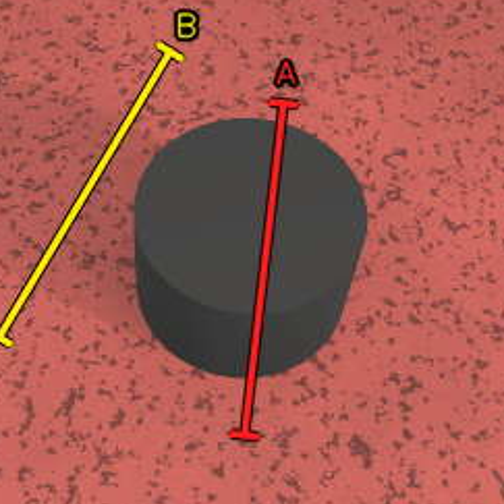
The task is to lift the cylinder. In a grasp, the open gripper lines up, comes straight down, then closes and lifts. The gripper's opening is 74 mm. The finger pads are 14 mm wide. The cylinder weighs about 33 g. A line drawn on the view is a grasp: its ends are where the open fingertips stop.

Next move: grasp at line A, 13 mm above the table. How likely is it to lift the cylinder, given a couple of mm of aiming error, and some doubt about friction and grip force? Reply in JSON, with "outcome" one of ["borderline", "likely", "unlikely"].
{"outcome": "likely"}
